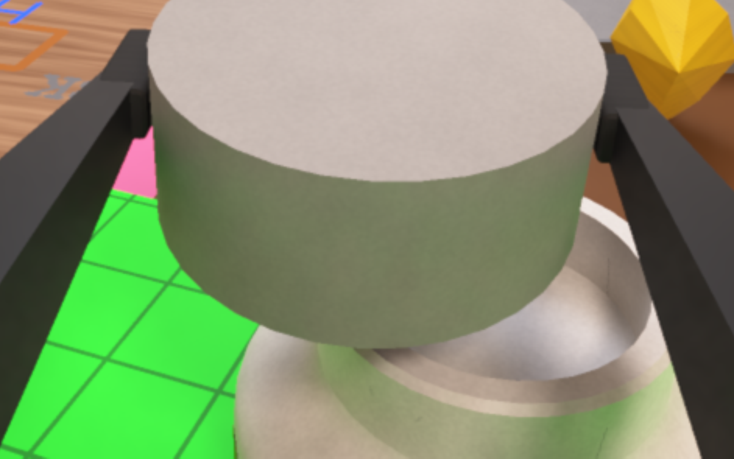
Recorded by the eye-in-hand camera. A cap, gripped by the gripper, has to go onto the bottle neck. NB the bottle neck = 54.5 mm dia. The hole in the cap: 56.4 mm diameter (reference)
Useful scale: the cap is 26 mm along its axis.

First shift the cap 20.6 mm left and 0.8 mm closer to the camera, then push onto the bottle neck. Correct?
Not yet. That move goes the wrong way. Swing the cap's upper end 6° farther from the camera, pivoting on its bottom. Move the cap 20.6 mm right and 0.8 mm closer to the camera. Then slide it straight on.
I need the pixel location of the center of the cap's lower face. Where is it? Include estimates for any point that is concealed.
(369, 185)
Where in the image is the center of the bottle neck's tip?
(500, 269)
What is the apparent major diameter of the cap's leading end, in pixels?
418 px
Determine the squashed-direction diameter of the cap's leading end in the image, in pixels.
274 px
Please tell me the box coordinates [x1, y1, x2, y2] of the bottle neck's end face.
[327, 174, 678, 403]
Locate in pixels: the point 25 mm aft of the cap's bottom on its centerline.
(378, 41)
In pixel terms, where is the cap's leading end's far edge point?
(389, 75)
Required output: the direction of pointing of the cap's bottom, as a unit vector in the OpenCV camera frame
[-0.06, 0.88, 0.46]
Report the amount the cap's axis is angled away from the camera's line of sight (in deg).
51°
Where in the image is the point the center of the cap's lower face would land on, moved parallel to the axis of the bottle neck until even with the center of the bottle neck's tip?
(365, 252)
